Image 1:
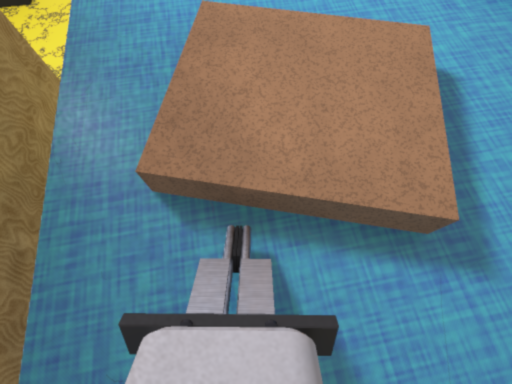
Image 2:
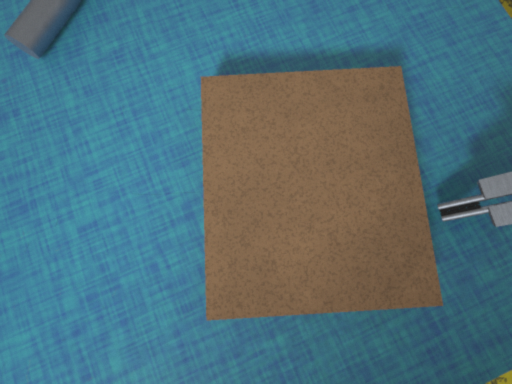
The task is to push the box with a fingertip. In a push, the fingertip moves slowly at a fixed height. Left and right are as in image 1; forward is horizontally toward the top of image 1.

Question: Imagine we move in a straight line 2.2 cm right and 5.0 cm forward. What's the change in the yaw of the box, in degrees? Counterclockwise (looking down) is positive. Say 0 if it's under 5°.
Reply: 0

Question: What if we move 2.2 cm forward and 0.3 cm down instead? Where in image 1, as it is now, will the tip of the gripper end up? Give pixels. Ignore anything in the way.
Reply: (240, 203)

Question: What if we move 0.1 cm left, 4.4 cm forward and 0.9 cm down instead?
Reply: (239, 179)
